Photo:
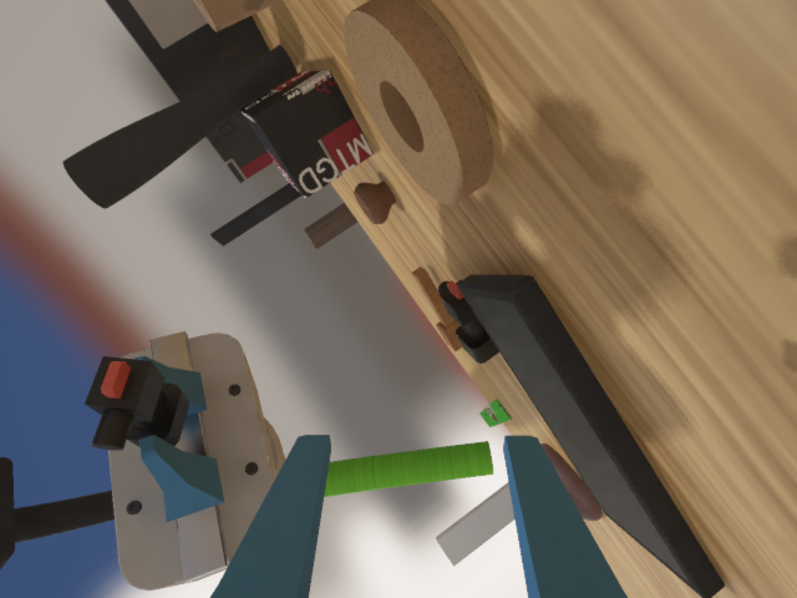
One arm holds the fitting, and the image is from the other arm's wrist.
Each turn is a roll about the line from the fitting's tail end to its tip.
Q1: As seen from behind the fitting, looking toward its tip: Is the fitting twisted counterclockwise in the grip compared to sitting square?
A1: Yes
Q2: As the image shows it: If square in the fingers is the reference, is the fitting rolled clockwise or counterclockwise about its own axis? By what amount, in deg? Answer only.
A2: Clockwise, 23.5°
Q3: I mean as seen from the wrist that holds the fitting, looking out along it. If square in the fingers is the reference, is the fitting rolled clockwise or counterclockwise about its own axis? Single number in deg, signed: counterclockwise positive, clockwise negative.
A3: 23.5
